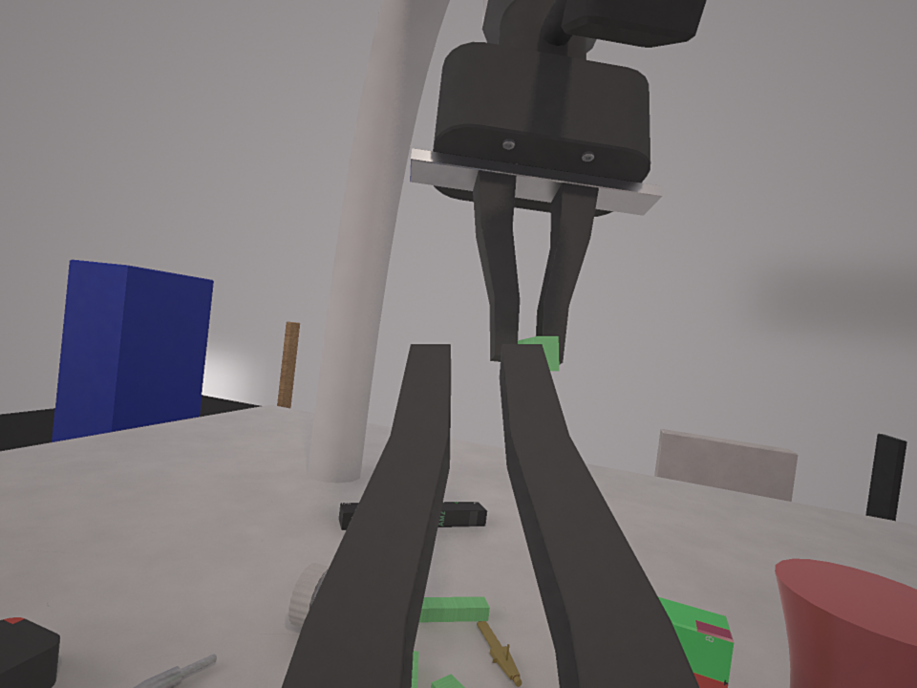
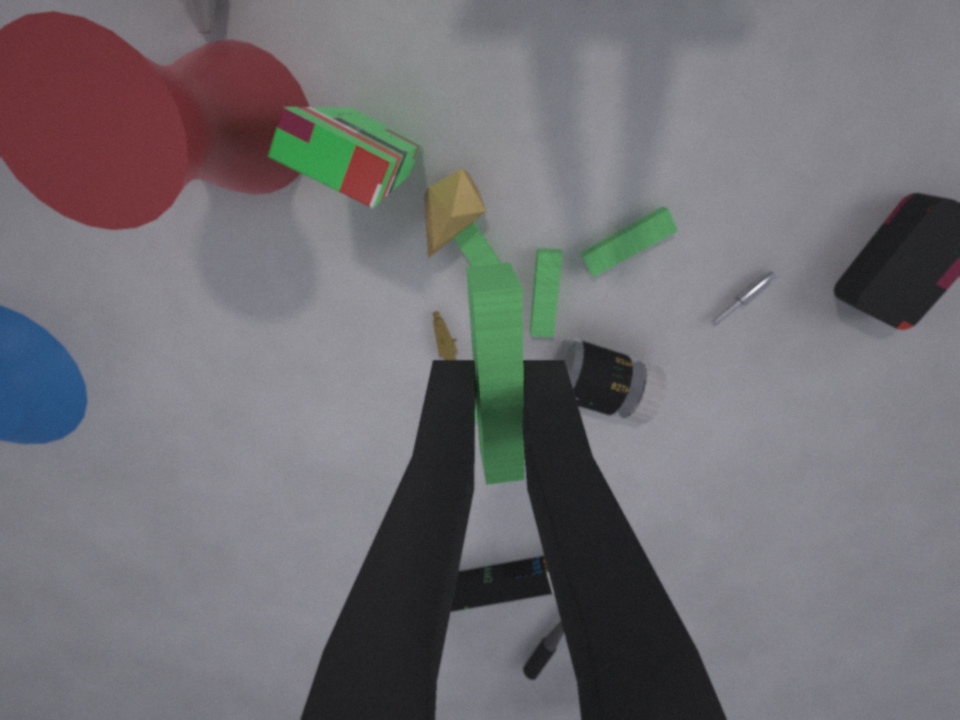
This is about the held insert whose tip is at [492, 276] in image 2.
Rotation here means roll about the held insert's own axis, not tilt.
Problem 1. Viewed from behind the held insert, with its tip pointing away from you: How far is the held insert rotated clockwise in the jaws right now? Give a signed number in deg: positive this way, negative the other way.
7
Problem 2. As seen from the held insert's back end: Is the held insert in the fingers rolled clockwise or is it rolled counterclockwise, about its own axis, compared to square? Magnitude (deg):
Clockwise, 7 degrees
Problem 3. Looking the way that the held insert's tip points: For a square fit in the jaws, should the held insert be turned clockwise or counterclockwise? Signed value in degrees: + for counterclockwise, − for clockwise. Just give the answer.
7
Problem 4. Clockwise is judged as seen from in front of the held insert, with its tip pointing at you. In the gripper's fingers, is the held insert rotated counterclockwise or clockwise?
Counterclockwise
